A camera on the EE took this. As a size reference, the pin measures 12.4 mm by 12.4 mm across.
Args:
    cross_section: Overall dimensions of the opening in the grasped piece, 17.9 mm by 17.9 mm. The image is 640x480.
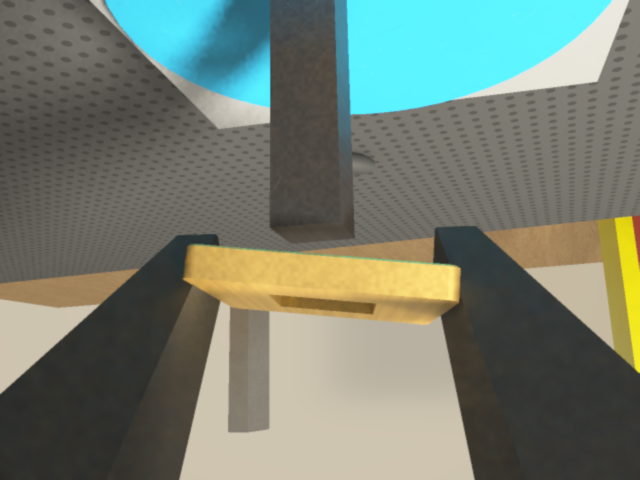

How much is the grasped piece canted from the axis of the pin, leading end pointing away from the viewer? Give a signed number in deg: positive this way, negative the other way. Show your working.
Leading end at (327, 276)
10 mm back along its center line: (322, 332)
If it were straight, that would be at (328, 332)
The difference has a component of 0.1 px away from the viewer
At about 0.52 px/mm, that's 0.1 / 0.52 = 0.2 mm
Its back end leans asin(0.2 / 10) = 1° that way, so its leading end points toward the viewer
Answer: -1

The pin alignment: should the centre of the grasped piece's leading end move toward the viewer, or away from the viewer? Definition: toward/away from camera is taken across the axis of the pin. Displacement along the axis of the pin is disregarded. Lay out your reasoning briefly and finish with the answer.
Leading end at (327, 276), pin at (314, 233)
Gap along the axis ≈ 7.3 mm
Pushed straight on, it lands at (326, 237)
Its miss has a component of 3.9 px away from the viewer
Scale that way ≈ 1.35 px/mm
Offset = 3.9 / 1.35 = 2.9 mm
Answer: toward

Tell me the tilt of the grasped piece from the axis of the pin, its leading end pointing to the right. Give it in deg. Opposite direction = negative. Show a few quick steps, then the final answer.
Leading end at (327, 276)
10 mm back along its center line: (322, 332)
If it were straight, that would be at (328, 332)
The difference has a component of 6.3 px to the left
At about 5.66 px/mm, that's 6.3 / 5.66 = 1.1 mm
Its back end leans asin(1.1 / 10) = 6° that way, so its leading end points to the right
Answer: 6

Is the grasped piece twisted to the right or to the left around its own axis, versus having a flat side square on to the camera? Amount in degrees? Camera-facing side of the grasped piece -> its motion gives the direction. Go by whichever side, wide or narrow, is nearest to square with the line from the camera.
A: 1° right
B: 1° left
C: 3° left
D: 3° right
C

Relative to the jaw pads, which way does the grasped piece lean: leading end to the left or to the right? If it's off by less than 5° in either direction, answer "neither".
right

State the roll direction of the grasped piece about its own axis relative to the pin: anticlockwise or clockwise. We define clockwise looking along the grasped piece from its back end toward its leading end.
clockwise

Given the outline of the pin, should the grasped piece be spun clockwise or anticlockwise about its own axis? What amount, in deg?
anticlockwise, 11°
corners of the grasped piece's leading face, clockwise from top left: (184, 242), (463, 265), (428, 300), (235, 283)
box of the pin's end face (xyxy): [269, 221, 354, 243]
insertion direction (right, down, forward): [-0.02, -0.97, 0.24]
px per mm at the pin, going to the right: 5.6
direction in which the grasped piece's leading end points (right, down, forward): [0.09, -0.97, 0.21]
